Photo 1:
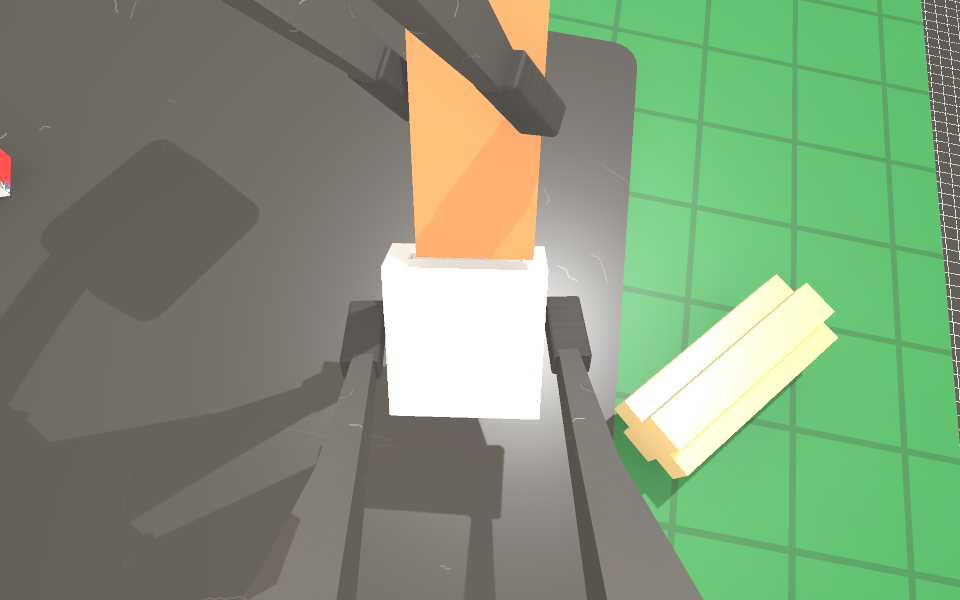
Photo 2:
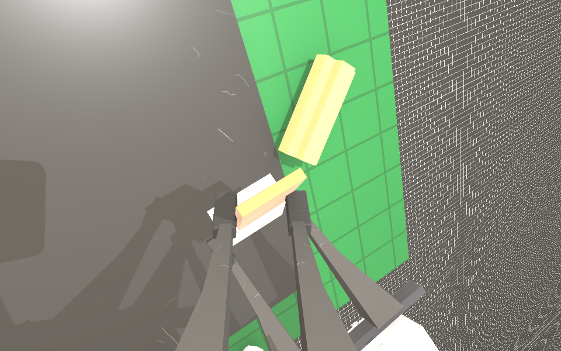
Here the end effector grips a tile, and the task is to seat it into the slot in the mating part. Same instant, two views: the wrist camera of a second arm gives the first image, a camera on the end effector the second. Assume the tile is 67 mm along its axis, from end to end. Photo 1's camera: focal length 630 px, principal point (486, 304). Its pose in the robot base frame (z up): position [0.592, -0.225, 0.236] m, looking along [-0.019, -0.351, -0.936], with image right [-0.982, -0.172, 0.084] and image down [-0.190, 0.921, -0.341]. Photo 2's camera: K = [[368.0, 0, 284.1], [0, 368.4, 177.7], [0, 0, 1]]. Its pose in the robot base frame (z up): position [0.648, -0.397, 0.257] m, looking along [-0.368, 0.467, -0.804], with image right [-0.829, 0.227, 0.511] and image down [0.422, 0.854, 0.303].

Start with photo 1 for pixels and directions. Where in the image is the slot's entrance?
(466, 256)
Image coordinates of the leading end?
(475, 254)
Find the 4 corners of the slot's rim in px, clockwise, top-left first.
(412, 251), (521, 254), (522, 261), (409, 258)
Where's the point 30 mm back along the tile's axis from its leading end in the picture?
(476, 133)
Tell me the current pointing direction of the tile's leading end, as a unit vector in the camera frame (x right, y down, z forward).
[-0.02, 0.85, 0.53]
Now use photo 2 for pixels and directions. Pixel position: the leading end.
(259, 212)
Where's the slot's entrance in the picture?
(247, 204)
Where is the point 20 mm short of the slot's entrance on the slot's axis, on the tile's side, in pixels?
(246, 195)
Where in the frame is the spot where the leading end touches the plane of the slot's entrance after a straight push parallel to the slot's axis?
(259, 214)
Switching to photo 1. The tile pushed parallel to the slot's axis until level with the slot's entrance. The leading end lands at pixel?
(475, 268)
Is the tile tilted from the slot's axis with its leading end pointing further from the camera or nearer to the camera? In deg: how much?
Further, 7°
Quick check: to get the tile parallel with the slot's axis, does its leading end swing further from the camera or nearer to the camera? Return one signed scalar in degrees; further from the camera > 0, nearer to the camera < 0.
-7
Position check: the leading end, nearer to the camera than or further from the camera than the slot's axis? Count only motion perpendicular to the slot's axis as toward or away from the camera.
Nearer
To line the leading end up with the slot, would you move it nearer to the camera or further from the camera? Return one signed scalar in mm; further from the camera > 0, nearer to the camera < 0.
8.2
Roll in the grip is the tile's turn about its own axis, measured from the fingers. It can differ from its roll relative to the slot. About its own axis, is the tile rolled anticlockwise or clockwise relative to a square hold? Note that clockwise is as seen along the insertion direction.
Anticlockwise
